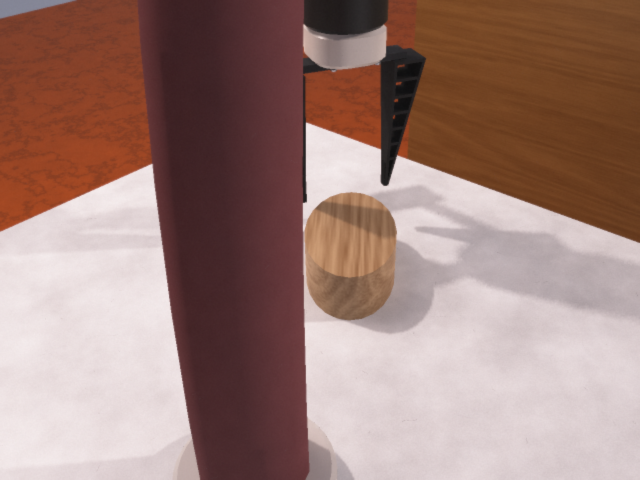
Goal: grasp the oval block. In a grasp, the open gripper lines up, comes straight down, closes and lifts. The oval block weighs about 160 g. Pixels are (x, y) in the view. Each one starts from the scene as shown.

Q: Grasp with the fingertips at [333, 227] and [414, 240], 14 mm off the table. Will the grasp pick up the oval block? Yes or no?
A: No

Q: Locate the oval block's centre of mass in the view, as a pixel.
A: [350, 251]

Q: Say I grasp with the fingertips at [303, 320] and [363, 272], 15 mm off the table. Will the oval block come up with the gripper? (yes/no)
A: no
